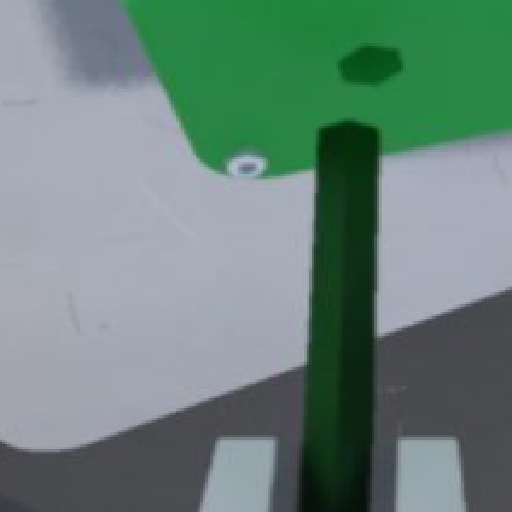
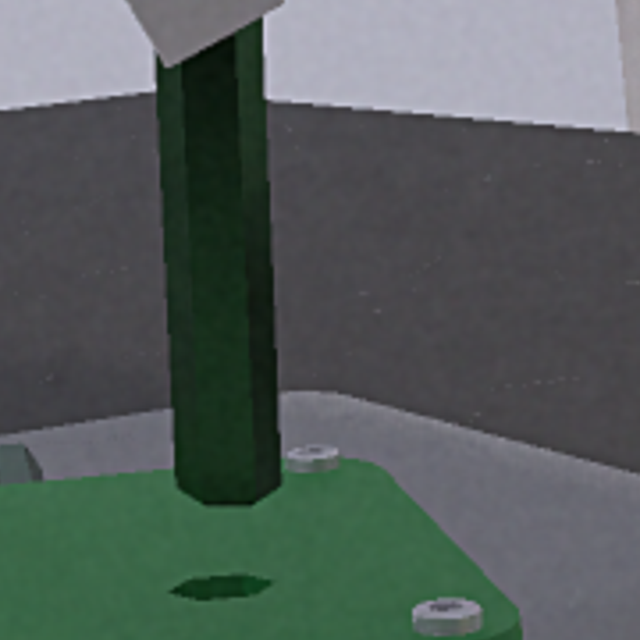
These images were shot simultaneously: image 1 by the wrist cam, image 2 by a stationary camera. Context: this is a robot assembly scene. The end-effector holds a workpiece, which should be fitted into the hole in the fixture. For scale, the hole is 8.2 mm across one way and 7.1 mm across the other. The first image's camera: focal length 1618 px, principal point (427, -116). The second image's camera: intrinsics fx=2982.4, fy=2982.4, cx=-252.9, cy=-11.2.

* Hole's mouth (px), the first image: (370, 65)
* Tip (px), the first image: (349, 134)
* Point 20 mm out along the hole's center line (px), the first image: (394, 221)
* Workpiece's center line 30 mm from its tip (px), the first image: (340, 402)
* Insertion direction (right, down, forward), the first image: [-0.15, -0.74, 0.66]
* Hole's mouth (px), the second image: (221, 587)
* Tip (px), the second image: (229, 492)
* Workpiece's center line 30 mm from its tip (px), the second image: (210, 95)
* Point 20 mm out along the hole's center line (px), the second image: (194, 322)
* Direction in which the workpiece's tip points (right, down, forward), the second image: [0.07, 0.98, 0.18]
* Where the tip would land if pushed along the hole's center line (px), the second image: (239, 597)
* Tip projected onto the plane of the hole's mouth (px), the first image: (341, 76)
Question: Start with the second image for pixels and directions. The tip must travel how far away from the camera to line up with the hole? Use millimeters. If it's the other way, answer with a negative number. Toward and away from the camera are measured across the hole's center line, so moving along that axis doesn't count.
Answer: +3.4
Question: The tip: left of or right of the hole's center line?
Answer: Right
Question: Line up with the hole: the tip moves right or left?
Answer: Left
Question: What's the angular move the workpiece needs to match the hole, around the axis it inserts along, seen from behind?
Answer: 8 degrees counterclockwise
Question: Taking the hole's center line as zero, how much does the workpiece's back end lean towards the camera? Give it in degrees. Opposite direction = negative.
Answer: +8
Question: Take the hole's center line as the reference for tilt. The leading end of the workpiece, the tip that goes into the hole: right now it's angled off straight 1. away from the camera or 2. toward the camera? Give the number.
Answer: 1
